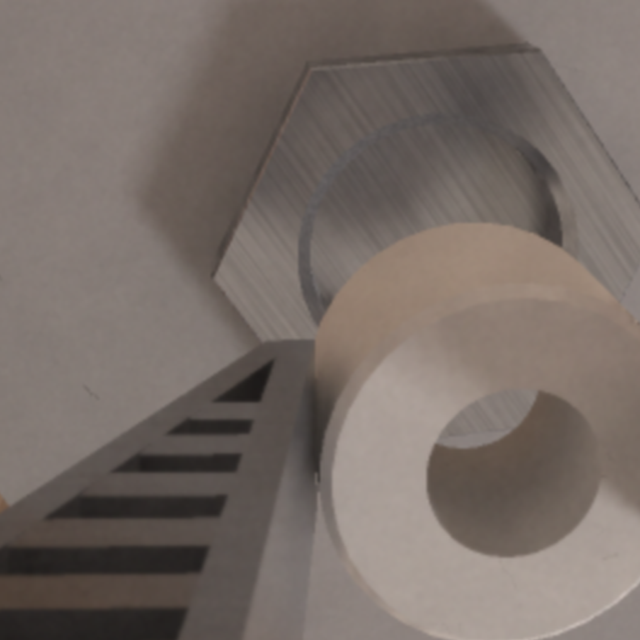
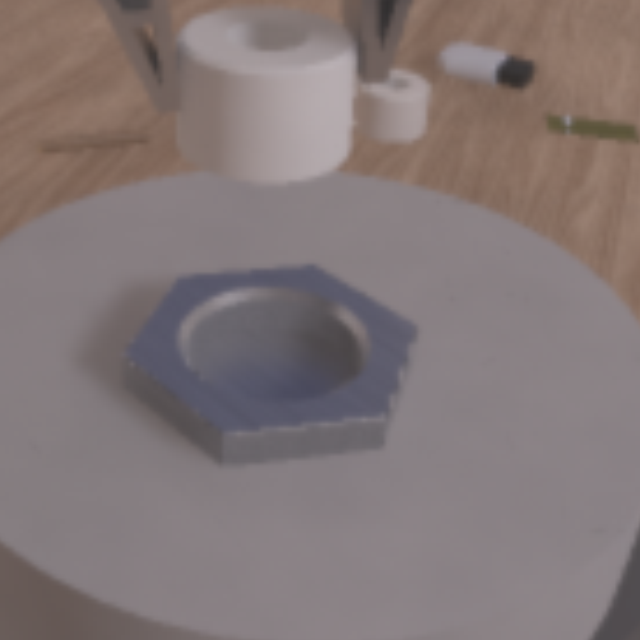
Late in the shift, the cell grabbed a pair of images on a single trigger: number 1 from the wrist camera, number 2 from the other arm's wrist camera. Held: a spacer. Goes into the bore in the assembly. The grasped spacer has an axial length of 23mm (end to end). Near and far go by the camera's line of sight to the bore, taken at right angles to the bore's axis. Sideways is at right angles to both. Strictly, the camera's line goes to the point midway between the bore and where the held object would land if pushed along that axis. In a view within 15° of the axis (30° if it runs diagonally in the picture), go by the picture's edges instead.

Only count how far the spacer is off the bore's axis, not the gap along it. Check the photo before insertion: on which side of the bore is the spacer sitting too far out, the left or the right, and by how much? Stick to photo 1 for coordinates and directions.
The left, 4.4 mm
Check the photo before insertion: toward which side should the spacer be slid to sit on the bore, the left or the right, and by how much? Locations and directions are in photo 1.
The right, 4.4 mm
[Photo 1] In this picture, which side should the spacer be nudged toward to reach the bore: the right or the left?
It should be nudged toward the right.
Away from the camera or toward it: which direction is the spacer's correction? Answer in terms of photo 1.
Away from the camera.
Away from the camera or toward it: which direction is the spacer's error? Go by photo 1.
Toward the camera.
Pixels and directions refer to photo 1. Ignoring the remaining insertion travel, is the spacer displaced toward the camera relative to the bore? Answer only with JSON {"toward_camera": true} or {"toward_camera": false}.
{"toward_camera": true}
